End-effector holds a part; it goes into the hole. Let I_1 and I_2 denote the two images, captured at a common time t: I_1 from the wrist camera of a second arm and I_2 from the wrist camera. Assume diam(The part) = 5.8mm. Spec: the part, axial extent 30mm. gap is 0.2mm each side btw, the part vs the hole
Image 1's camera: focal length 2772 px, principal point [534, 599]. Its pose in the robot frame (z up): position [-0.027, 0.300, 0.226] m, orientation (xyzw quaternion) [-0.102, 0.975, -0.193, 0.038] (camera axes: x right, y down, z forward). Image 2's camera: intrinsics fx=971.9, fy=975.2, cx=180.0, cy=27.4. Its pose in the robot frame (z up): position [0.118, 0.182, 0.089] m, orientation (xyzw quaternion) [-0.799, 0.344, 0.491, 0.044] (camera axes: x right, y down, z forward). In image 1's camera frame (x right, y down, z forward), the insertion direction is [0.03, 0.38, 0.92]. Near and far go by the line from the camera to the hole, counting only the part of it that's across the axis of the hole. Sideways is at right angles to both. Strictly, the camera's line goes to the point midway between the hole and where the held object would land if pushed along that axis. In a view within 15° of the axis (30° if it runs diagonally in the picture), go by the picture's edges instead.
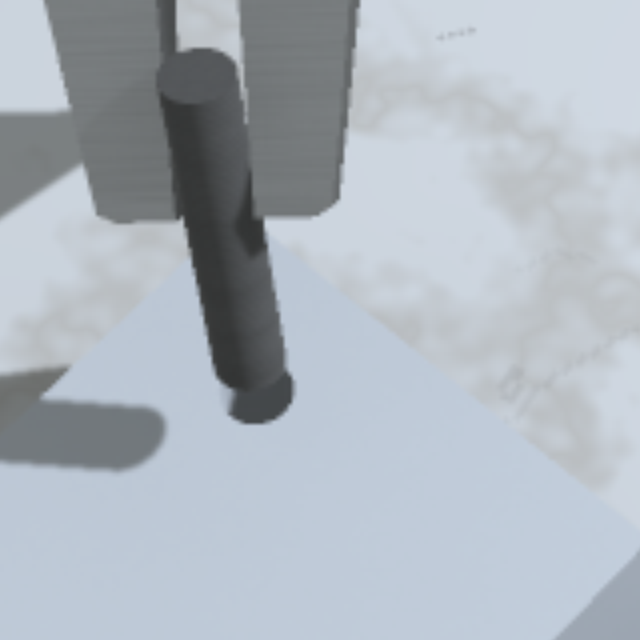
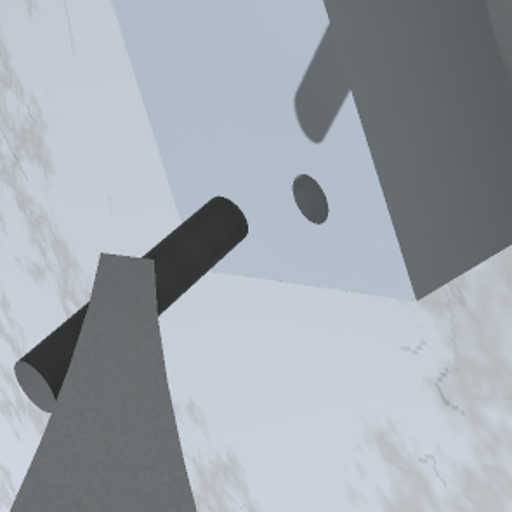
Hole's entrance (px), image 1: [256, 390]
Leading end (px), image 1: [250, 363]
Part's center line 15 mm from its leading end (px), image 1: [224, 227]
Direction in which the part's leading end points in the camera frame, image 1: [0.04, 0.61, 0.79]
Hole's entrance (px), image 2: [310, 199]
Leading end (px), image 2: [228, 218]
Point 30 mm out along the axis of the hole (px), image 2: [90, 304]
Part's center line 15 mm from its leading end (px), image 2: [140, 295]
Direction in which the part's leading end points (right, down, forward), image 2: [0.65, -0.41, 0.65]
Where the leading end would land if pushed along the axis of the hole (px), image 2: [294, 187]
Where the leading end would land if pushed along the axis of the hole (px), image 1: [266, 420]

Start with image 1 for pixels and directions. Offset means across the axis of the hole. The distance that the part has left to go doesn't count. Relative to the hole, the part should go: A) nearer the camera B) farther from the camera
B

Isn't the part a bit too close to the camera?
Yes

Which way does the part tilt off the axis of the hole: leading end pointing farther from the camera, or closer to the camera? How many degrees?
14° closer

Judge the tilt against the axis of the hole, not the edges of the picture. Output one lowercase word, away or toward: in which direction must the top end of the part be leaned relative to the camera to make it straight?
toward
